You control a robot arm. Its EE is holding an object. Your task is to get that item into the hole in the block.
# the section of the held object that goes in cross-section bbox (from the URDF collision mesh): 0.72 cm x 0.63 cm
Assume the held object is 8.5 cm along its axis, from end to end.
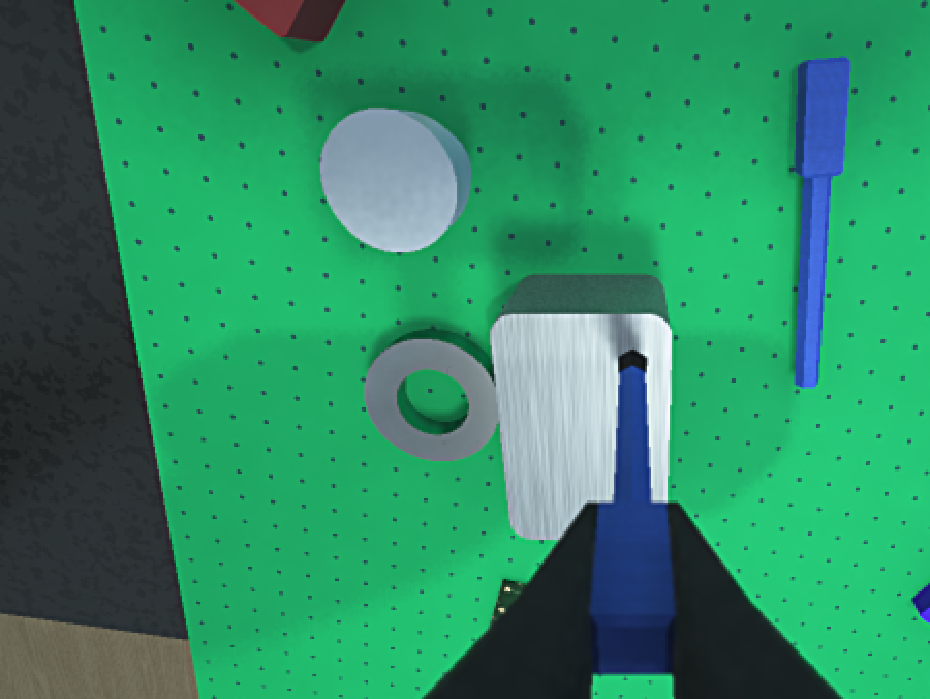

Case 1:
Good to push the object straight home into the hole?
Yes. It's lined up and straight, so slide it straight in.
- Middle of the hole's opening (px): (632, 364)
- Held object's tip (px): (632, 379)
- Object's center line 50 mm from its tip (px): (632, 494)
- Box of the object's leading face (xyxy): [619, 366, 645, 393]
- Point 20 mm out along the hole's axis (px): (632, 398)
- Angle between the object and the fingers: 0°
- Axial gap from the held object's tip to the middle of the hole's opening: 8.4 mm
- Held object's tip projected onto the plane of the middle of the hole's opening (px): (632, 366)
